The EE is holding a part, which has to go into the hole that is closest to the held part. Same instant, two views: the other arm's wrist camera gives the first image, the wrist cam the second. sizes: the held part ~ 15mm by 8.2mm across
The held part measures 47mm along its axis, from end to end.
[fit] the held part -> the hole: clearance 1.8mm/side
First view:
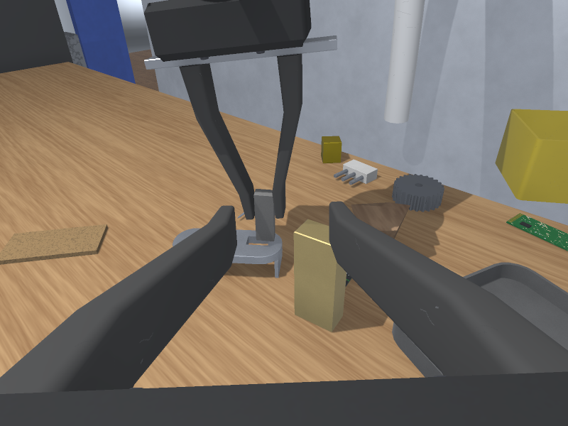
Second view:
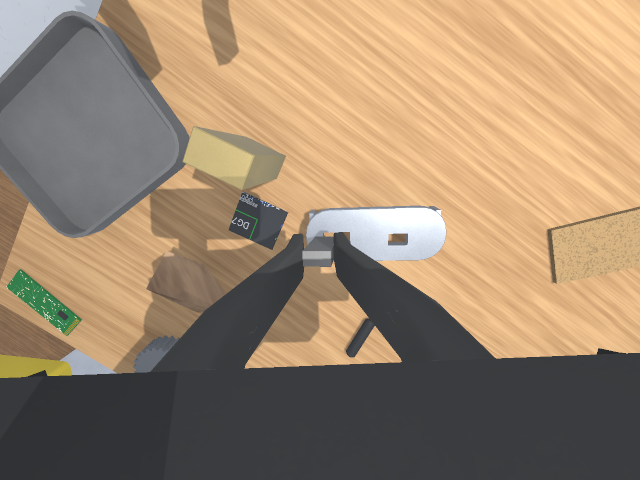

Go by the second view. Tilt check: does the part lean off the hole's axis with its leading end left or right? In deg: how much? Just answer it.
3° right
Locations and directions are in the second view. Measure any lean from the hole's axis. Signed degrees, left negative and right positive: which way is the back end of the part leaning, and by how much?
-3°
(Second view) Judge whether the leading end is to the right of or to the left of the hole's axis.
left
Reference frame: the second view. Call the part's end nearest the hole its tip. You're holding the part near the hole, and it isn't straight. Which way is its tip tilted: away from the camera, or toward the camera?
away
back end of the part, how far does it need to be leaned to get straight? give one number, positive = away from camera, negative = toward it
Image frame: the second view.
+6°
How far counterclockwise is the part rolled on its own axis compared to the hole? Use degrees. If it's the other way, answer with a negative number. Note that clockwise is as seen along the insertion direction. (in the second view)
-1
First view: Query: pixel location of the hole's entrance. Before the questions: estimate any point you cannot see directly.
(257, 240)
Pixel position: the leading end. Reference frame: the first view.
(265, 237)
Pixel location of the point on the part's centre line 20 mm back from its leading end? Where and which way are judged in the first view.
(265, 219)
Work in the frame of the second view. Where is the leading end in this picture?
(326, 242)
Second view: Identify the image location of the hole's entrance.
(336, 240)
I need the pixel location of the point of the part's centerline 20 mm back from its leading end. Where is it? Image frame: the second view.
(322, 248)
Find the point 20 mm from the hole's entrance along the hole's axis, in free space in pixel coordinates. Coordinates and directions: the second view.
(335, 249)
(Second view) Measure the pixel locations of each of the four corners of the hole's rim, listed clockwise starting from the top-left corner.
(322, 232), (350, 232), (350, 248), (323, 249)
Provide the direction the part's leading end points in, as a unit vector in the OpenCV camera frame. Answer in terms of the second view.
[0.13, -0.17, 0.98]
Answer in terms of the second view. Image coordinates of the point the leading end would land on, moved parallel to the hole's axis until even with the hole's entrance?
(326, 241)
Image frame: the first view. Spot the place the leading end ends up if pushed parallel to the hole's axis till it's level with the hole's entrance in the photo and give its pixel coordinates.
(266, 240)
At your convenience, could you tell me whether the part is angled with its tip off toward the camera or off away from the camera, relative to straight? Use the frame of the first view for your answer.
Away
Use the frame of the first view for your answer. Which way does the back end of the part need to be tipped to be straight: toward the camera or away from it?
The back end needs to be tipped away from the camera.
